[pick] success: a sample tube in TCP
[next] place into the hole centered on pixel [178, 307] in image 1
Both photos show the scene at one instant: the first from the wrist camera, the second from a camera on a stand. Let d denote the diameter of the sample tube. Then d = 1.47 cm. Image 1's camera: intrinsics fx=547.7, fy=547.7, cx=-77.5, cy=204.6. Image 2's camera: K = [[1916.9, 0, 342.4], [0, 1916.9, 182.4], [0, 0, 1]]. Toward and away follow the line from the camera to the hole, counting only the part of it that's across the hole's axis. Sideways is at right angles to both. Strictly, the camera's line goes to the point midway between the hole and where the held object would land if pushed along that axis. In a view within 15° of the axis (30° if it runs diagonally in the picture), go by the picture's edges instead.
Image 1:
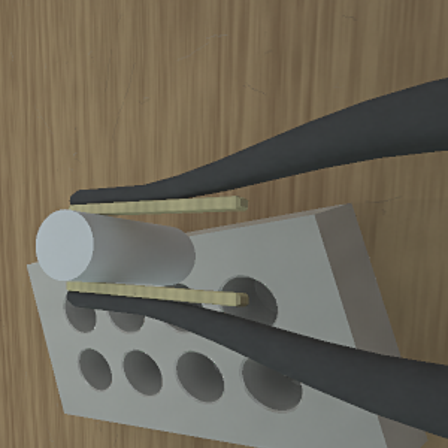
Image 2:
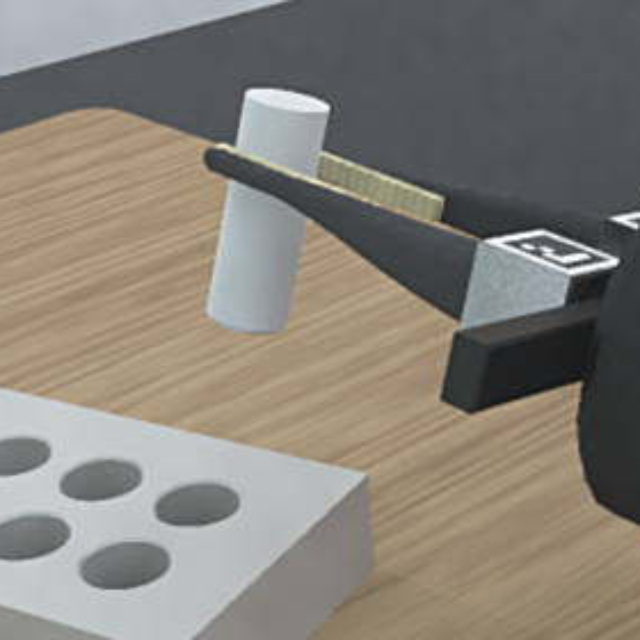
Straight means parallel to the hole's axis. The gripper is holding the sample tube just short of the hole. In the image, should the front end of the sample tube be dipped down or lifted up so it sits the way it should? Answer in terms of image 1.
up

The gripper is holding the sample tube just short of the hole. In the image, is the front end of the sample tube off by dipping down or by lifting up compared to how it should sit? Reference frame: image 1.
down

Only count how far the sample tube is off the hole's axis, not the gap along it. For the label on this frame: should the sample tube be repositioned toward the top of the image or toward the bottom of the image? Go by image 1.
Bottom

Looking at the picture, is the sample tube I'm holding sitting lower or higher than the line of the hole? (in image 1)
higher

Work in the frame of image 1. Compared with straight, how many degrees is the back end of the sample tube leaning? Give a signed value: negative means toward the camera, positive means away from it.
-12°

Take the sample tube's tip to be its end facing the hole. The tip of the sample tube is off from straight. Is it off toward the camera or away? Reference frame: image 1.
away

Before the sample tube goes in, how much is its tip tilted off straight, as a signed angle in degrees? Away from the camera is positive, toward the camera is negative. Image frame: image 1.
+12°

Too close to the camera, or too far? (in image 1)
Too close.

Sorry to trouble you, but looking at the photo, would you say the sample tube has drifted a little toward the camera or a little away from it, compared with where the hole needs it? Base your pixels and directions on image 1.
toward
